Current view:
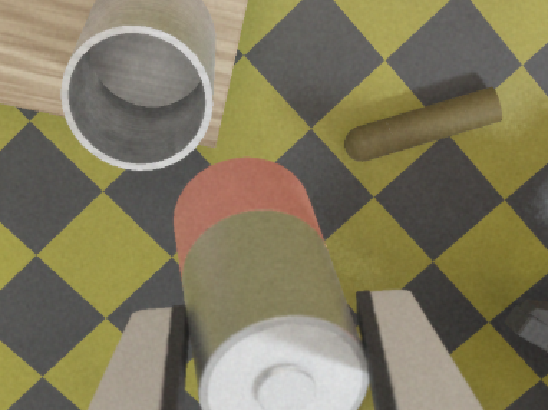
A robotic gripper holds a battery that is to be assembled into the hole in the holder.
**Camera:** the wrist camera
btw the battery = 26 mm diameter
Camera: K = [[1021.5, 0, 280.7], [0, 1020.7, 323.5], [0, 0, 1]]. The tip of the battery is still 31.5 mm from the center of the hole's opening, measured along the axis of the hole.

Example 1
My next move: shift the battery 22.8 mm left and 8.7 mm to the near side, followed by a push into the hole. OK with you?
No. Tilt the battery's back end 7° left and 3° to the near side, pivoting on its tip. Then make that move, and push it straight in.
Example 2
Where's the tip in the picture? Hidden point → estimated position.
(242, 218)
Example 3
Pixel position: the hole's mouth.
(137, 100)
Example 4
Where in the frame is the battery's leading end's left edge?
(173, 215)
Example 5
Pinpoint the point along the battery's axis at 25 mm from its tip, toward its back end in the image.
(261, 293)
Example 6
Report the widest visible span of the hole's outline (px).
139
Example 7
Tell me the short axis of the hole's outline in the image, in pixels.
128
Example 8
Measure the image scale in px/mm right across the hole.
4.9
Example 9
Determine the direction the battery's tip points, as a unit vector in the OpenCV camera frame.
[-0.16, -0.59, 0.79]
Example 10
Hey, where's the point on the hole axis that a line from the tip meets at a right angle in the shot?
(123, 162)
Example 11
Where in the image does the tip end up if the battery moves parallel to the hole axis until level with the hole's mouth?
(241, 152)
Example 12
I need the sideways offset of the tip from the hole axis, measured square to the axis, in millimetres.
24.4
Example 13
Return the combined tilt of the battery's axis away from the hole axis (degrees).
8
